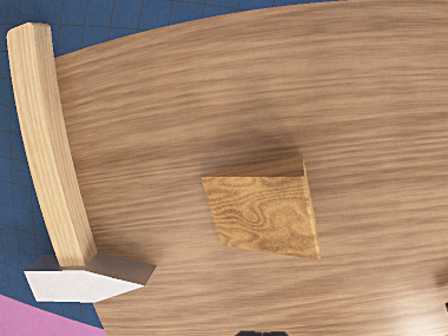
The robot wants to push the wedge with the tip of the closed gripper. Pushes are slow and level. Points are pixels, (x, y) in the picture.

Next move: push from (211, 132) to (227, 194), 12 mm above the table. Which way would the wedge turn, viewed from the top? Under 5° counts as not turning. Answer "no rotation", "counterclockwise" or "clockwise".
counterclockwise

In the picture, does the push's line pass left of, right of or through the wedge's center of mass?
Left of it

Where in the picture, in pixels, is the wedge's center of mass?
(273, 207)

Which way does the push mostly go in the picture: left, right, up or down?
down
